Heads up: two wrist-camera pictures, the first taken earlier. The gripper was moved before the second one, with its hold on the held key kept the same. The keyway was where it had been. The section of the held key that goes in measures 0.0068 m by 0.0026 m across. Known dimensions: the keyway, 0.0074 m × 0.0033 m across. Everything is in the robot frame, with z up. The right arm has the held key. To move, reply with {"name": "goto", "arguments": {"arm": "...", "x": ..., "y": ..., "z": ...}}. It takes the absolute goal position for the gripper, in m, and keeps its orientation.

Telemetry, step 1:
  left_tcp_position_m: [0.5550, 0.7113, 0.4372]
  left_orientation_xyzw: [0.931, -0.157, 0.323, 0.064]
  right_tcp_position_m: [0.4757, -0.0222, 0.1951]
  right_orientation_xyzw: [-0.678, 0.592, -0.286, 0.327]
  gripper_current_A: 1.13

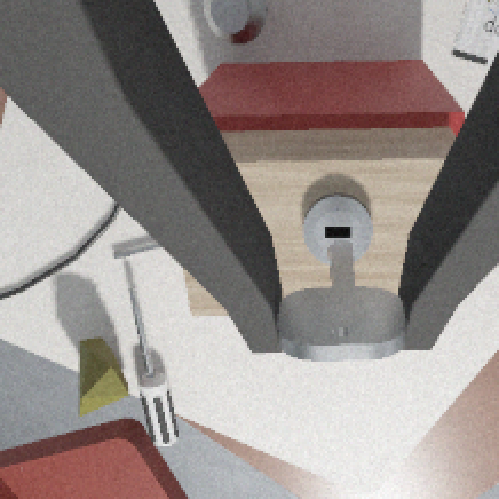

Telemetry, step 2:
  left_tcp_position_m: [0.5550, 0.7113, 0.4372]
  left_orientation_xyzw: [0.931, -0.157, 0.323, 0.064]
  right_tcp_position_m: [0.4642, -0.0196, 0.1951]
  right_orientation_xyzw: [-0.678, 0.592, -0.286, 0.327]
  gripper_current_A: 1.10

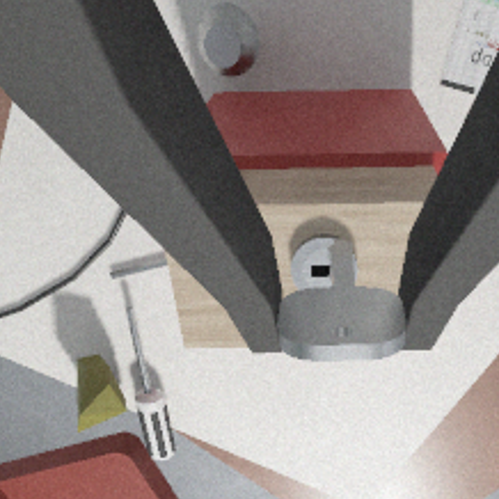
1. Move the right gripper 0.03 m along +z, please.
{"name": "goto", "arguments": {"arm": "right", "x": 0.4642, "y": -0.0196, "z": 0.2251}}
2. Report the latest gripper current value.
1.10 A
